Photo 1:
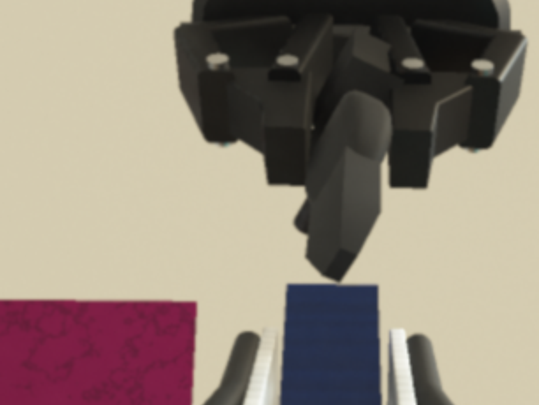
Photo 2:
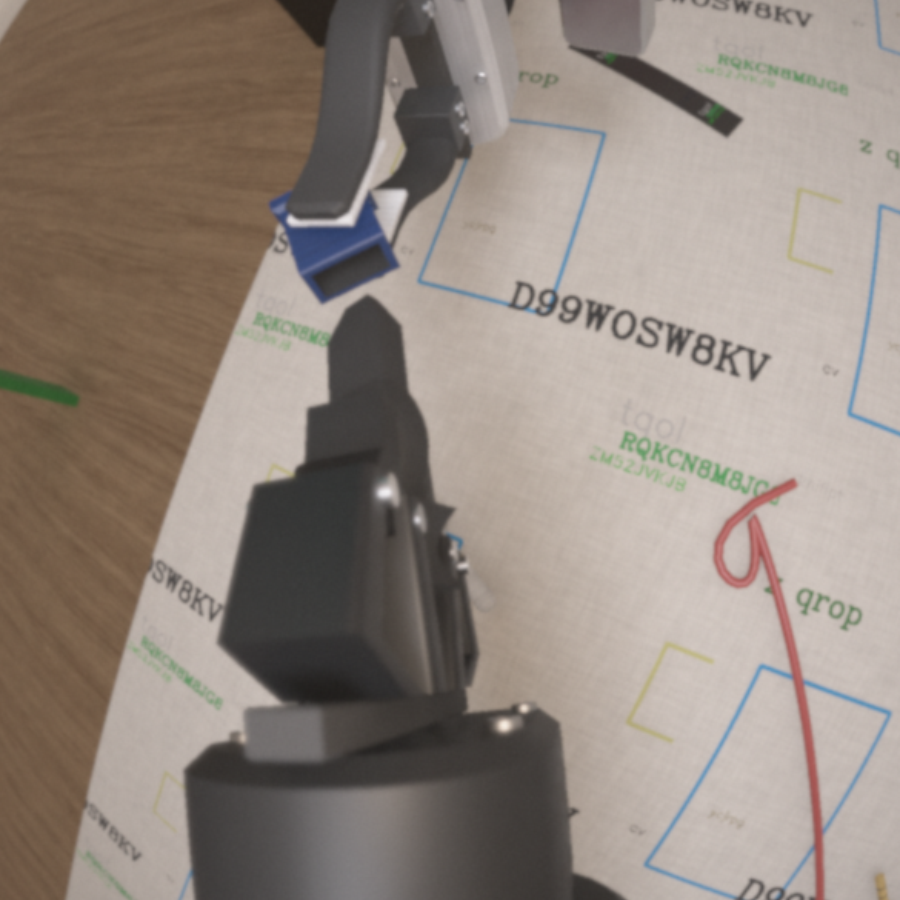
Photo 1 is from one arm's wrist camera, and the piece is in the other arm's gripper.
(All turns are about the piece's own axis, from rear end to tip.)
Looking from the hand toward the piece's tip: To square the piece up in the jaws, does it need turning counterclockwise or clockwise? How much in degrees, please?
26° clockwise
